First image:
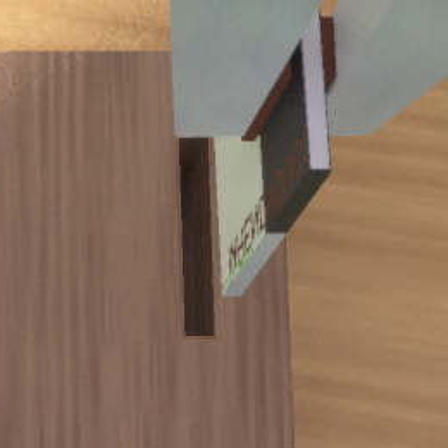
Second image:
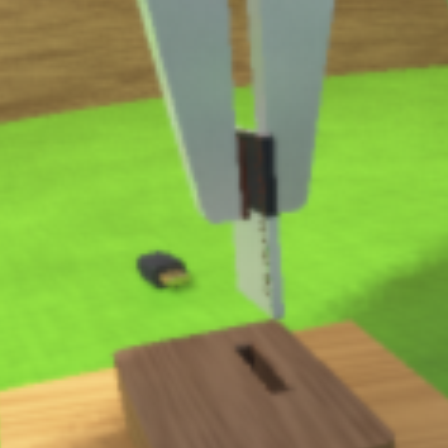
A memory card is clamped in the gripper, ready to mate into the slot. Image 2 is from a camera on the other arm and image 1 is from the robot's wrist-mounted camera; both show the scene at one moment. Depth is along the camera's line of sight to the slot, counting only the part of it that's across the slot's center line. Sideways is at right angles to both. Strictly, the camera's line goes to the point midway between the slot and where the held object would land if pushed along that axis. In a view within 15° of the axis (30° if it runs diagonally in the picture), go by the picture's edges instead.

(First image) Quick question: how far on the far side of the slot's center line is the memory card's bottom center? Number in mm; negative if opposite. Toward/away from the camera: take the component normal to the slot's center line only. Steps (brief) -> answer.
The first image: bottom at (226, 196), slot at (197, 233)
The second image: bottom at (259, 303), slot at (261, 366)
Let g be the gap along the axis, d the offset away from the first image's camera, and s the offset to the right in the first image
s ≈ 0.8 mm
In the first image it looks 5.1 mm out along the axis: 0.37 g + 0.93 d - 0.01 s = 5.1
In the second image it looks 11.7 mm out along the axis: 0.92 g + 0.37 d - 0.1 s = 11.7
Solving: g = 12.6 mm, d = 0.5 mm
So: 0.5

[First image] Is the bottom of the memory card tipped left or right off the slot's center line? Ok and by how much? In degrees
0°

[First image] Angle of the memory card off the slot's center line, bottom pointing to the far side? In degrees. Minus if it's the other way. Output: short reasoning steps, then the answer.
If it were straight, the memory card would be seen about 24° from end-on
It's seen about 28° from end-on
Its rear end leans 28 - 24 = 4° to the far side, so its bottom points to the near side
So: -4
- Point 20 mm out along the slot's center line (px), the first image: (231, 171)
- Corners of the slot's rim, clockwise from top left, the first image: (179, 135), (209, 135), (215, 334), (185, 334)
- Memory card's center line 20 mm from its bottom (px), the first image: (274, 111)
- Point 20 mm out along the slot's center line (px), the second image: (251, 265)
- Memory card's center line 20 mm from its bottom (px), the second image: (252, 196)
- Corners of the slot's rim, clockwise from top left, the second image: (234, 345), (252, 342), (291, 388), (272, 392)
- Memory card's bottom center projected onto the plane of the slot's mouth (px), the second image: (266, 365)
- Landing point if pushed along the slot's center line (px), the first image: (205, 233)
